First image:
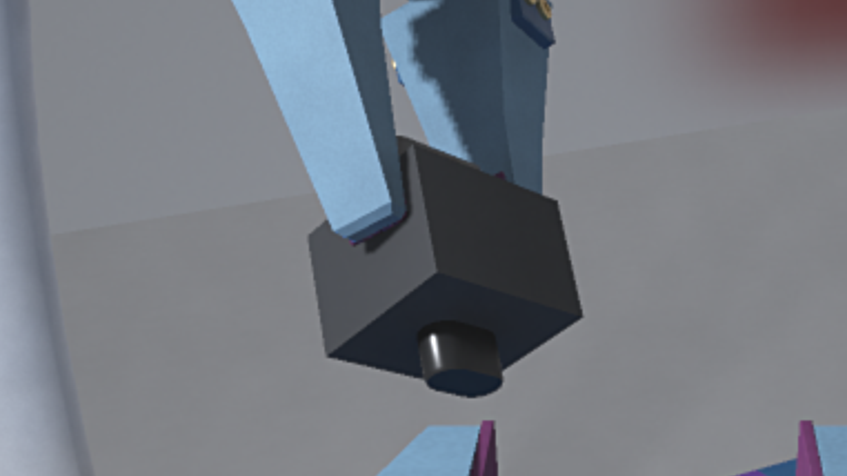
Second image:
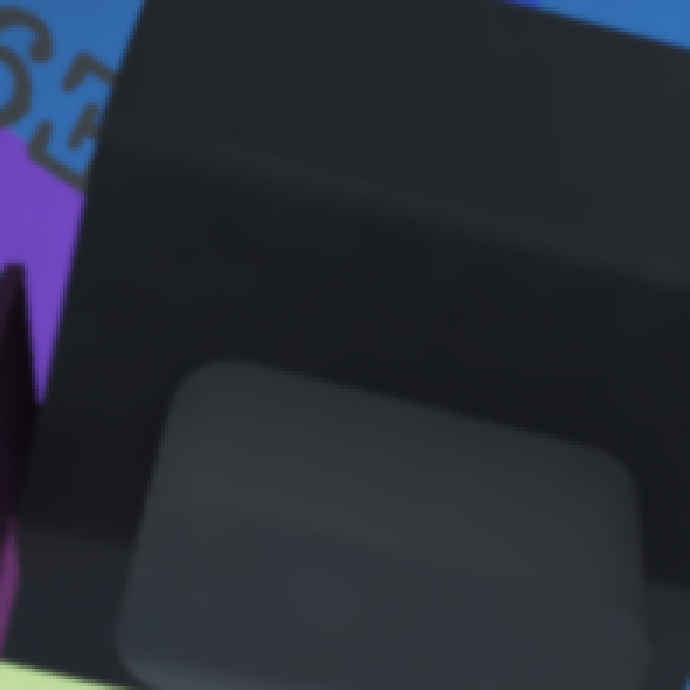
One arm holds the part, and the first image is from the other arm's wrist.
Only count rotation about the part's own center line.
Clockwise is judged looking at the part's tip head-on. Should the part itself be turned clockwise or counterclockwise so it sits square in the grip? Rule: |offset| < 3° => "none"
clockwise
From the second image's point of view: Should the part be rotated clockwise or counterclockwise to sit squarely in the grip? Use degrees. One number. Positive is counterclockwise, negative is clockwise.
15
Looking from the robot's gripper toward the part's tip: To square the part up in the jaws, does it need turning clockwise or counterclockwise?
counterclockwise
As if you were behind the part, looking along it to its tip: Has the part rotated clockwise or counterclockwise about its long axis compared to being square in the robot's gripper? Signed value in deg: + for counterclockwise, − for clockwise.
-15
